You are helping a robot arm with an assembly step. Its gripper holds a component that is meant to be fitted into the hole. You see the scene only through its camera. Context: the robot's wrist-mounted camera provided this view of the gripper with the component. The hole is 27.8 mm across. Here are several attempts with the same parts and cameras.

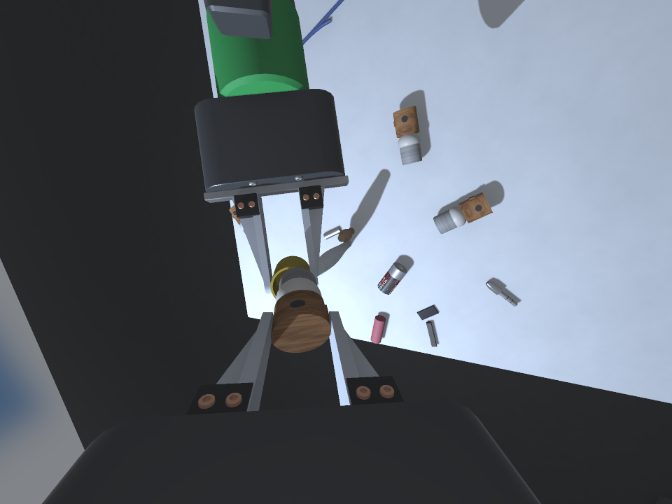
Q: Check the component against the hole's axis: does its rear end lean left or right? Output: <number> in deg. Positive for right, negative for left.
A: 2
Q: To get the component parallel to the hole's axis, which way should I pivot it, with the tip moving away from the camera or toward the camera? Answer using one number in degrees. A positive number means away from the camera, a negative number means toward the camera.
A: 0
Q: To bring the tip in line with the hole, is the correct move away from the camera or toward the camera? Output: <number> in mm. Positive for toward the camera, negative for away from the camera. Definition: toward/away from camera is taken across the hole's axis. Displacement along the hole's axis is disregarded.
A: -3
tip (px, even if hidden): [298, 284]

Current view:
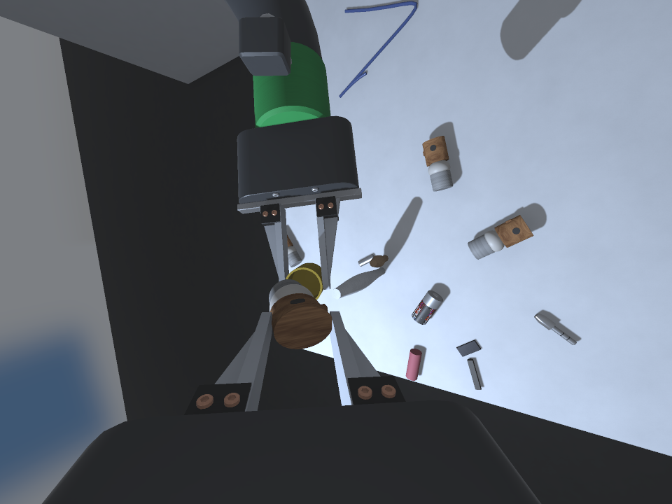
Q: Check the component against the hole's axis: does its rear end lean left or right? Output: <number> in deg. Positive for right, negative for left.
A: 21
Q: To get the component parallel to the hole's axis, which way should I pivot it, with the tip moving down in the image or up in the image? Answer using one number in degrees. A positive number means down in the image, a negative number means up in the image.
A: -1
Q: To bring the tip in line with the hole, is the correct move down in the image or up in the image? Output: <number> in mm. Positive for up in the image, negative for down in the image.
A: 5
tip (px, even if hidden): [287, 297]
